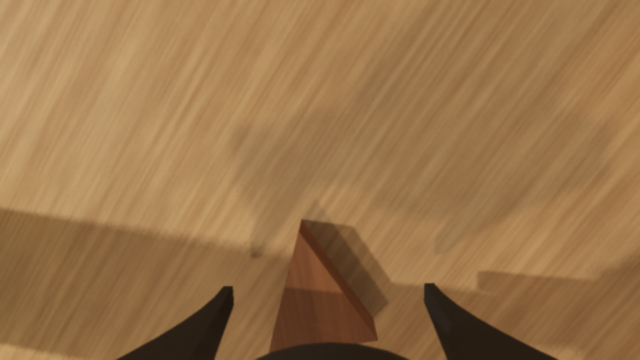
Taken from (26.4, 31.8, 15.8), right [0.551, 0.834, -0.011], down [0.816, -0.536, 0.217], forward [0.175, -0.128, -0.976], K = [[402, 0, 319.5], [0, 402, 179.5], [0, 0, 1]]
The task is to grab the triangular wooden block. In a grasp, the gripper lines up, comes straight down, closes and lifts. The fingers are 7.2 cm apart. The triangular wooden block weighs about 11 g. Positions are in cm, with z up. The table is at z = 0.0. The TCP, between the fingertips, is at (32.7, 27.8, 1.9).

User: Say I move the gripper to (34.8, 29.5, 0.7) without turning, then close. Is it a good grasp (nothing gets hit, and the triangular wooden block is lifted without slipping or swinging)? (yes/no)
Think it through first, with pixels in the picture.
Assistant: Open fingertips: (301, 299) and (477, 296)
Their height above the table: 0.7 cm
Way in: a finger hits the triangular wooden block at (294, 317).
Answer: no
